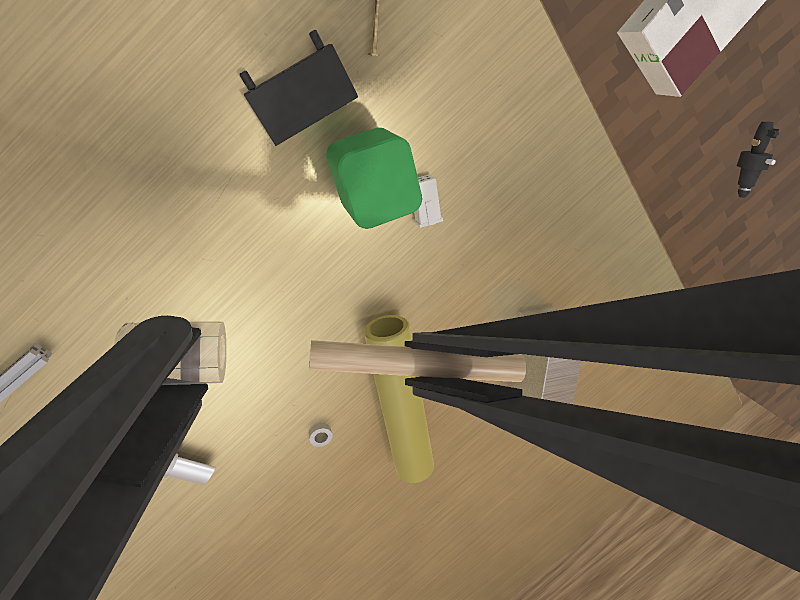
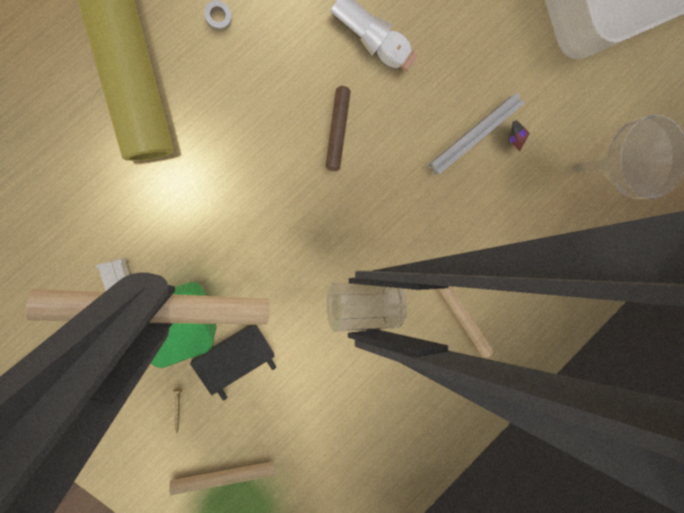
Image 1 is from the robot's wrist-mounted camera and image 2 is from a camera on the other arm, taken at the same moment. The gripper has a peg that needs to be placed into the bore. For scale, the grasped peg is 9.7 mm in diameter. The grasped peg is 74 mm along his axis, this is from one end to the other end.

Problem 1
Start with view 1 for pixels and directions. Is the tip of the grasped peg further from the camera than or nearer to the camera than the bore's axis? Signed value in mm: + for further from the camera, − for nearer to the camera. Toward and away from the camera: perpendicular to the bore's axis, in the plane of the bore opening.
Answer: -3

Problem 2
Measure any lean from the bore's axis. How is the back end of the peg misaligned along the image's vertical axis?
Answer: Tilted down

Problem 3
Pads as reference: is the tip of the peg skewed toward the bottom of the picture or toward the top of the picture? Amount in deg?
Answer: 5.2° up
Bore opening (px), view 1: (222, 351)
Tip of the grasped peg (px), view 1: (310, 355)
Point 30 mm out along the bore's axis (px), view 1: (317, 349)
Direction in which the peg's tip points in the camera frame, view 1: [-0.98, -0.09, -0.20]
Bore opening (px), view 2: (333, 307)
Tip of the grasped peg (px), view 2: (266, 311)
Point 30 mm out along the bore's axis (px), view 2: (258, 309)
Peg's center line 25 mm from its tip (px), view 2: (196, 309)
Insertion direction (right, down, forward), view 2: [0.94, 0.01, 0.33]
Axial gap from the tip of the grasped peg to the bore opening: 28 mm
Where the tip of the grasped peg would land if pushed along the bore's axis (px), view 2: (336, 309)
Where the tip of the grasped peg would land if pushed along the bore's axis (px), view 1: (220, 357)

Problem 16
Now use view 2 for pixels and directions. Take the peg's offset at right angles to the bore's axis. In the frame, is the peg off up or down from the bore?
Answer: down

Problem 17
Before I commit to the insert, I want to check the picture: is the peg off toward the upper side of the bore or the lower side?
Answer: It's off toward the lower side in the picture.
